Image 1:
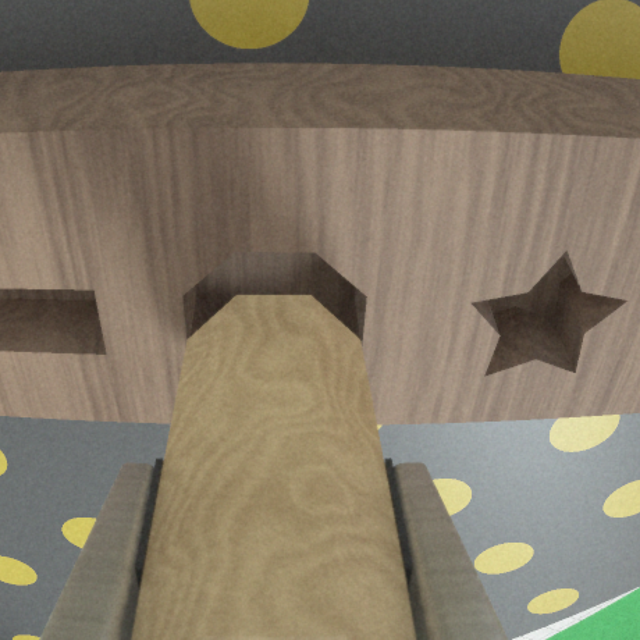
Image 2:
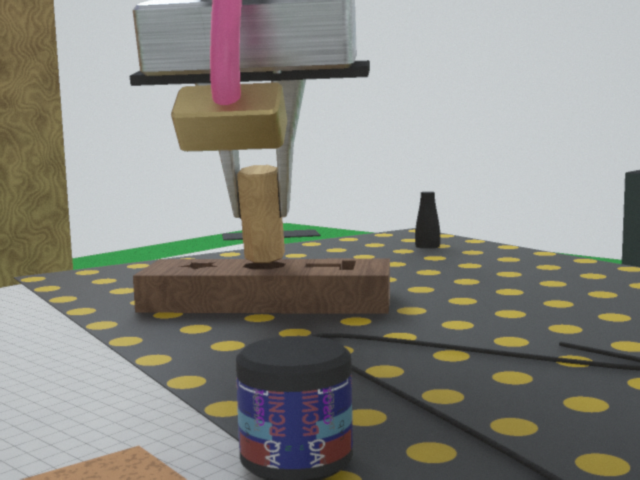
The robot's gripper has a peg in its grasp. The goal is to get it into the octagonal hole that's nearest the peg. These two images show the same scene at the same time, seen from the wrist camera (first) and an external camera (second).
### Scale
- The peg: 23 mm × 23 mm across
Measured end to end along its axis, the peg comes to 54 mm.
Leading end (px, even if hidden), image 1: (273, 365)
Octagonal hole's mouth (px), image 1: (274, 325)

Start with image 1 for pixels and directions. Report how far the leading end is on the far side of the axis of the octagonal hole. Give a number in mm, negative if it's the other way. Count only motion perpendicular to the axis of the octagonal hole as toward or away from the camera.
3.1

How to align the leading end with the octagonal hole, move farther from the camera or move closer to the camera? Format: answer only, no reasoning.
Closer
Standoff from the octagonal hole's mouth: 4.7 mm

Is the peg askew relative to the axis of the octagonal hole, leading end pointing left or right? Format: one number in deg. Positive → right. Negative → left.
0
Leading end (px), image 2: (264, 256)
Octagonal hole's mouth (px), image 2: (264, 265)

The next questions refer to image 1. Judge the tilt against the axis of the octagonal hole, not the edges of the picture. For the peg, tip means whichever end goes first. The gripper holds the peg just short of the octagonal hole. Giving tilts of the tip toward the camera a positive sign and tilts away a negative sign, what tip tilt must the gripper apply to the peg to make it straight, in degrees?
+11°
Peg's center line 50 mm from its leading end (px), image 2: (258, 176)
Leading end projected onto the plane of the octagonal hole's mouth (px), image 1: (274, 342)
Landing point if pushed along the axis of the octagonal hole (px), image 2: (265, 264)
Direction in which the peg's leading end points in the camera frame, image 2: [0.05, 0.94, 0.34]
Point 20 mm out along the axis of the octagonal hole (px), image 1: (273, 435)

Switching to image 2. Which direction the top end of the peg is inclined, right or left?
It is inclined to the left.

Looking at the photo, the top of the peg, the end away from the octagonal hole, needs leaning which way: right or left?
right
